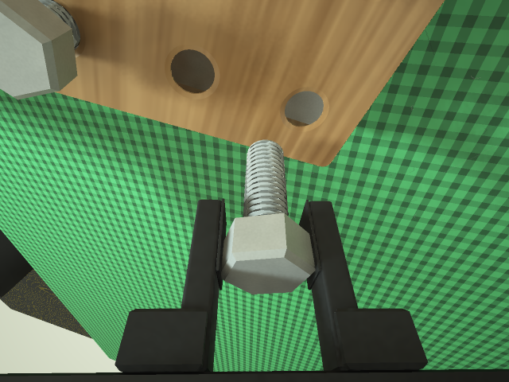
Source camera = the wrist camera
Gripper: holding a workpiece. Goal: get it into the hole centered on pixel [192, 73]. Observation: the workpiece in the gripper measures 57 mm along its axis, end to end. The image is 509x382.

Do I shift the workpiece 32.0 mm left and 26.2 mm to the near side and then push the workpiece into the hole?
Yes. It's already straight, so go ahead.
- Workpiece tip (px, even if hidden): [265, 153]
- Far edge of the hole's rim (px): [192, 94]
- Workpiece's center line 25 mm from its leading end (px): [265, 196]
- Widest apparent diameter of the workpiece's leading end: 33 px
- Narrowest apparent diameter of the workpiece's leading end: 26 px
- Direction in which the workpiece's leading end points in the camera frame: [0.02, -0.73, 0.69]
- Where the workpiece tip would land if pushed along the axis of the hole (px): [264, 141]
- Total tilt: 3°
